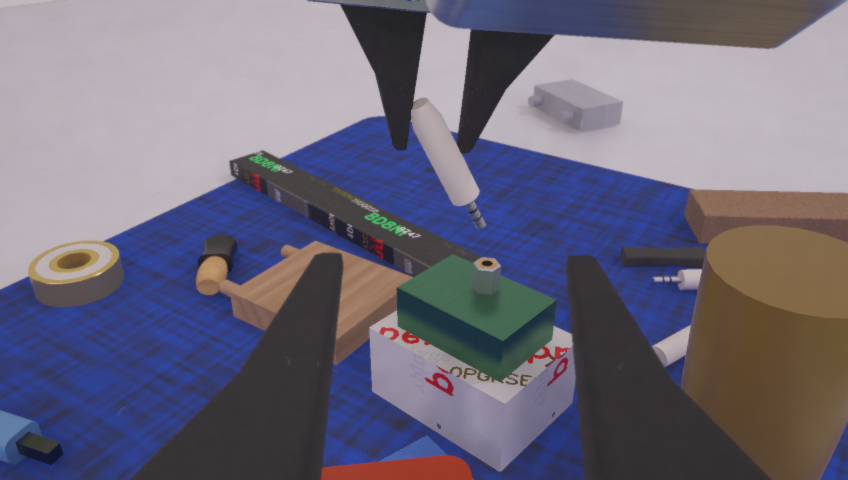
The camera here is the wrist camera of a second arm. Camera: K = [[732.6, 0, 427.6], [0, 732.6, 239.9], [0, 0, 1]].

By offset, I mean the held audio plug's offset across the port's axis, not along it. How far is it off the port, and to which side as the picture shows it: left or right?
2.5 mm to the left

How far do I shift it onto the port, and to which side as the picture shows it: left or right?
2.5 mm to the right

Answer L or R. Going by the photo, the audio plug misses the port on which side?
L

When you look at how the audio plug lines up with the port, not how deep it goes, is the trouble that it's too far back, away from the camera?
No

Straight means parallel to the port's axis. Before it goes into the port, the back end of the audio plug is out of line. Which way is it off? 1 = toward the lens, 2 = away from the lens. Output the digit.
1

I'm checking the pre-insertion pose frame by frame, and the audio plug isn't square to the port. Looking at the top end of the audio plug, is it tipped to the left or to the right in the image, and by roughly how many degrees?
To the left, about 24°
